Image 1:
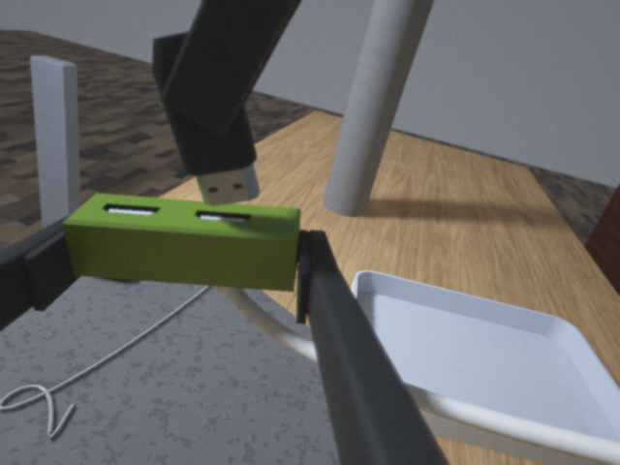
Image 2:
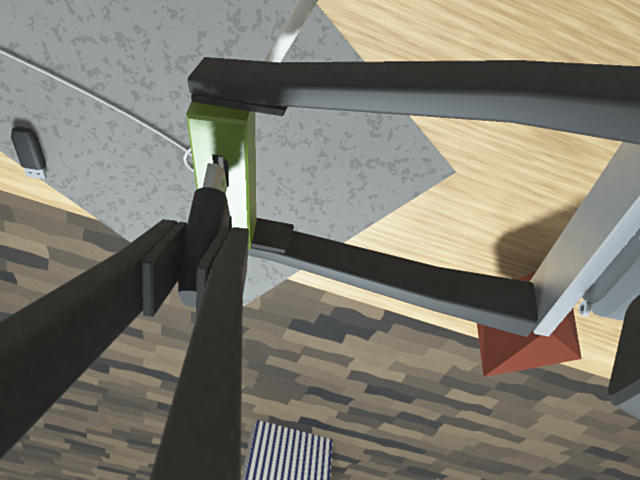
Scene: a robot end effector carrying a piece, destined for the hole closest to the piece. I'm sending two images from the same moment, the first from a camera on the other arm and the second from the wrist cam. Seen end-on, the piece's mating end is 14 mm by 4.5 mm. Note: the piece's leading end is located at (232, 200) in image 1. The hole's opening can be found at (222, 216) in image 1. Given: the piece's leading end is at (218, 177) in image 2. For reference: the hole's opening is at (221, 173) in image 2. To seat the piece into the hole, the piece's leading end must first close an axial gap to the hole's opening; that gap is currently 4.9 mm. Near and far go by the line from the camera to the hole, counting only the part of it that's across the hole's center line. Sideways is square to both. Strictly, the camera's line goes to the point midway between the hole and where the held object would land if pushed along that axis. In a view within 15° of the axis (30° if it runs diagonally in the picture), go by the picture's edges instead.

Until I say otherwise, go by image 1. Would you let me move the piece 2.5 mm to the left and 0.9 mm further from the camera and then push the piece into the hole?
No. Swing the piece's tail end 13 degrees to the right, pivoting on its leading end. Then make that move, and slide it straight in.

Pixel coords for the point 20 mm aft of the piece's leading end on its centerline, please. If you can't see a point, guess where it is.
(209, 121)

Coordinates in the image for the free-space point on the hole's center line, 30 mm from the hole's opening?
(217, 95)

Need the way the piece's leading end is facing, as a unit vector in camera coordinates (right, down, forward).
[0.17, 0.86, 0.48]

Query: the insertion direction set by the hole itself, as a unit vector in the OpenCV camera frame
[-0.06, 0.87, 0.48]

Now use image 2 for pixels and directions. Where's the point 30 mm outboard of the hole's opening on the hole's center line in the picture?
(198, 247)

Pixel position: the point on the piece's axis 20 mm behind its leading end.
(206, 236)

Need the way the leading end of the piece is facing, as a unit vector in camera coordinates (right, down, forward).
[0.06, -0.88, 0.47]

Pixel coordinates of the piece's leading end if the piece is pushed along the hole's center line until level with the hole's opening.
(221, 166)

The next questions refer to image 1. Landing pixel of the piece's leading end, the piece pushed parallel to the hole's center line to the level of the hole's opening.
(232, 217)
